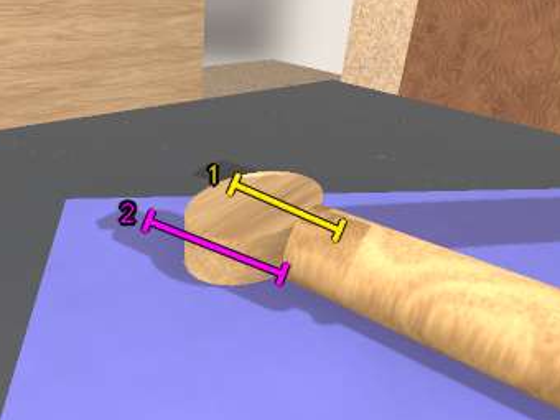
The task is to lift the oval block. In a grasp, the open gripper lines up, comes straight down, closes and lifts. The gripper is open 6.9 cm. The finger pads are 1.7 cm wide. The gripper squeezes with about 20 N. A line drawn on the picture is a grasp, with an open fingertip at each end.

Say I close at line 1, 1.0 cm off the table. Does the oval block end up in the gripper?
Yes
